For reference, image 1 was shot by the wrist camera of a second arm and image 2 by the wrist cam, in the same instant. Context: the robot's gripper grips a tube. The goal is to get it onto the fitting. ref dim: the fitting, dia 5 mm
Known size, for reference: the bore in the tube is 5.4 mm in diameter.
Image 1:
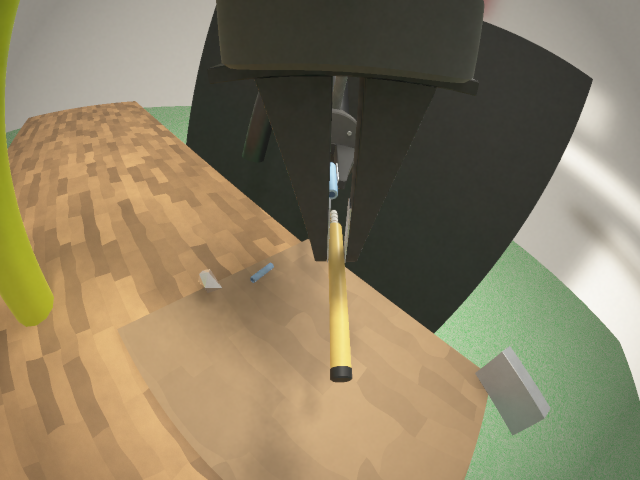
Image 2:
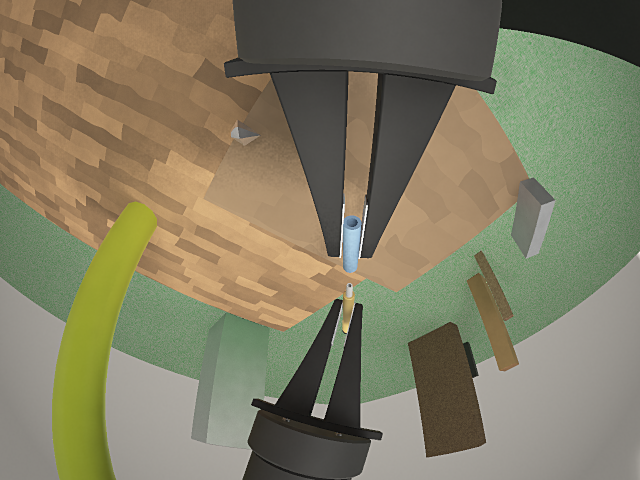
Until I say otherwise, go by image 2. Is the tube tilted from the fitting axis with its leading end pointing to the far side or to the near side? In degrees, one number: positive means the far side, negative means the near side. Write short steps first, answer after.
If it were straight, the tube would be seen about 31° from end-on
It's seen about 30° from end-on
Its rear end leans 31 - 30 = 1° to the near side, so its leading end points to the far side
So: 1

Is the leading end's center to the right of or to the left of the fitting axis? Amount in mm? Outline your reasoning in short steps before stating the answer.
Leading end at (350, 266), fitting at (349, 285)
Gap along the axis ≈ 22.6 mm
Pushed straight on, it lands at (349, 283)
Its miss has a component of 0.5 px left
Scale that way ≈ 1.47 px/mm
Offset = 0.5 / 1.47 = 0.3 mm
So: left, 0.3 mm
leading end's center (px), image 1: (331, 194)
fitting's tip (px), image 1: (333, 212)
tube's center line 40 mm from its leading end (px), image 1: (330, 167)
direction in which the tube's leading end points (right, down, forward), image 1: [-0.01, 0.71, -0.71]
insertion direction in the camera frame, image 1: [-0.01, 0.70, -0.72]
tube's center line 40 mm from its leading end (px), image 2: (352, 224)
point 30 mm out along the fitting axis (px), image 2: (350, 262)
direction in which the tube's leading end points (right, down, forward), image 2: [0.07, 0.59, 0.81]
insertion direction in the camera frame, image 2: [0.07, 0.60, 0.80]
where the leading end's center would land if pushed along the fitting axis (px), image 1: (332, 213)

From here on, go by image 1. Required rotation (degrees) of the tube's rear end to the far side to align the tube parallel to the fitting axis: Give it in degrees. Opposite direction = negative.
1
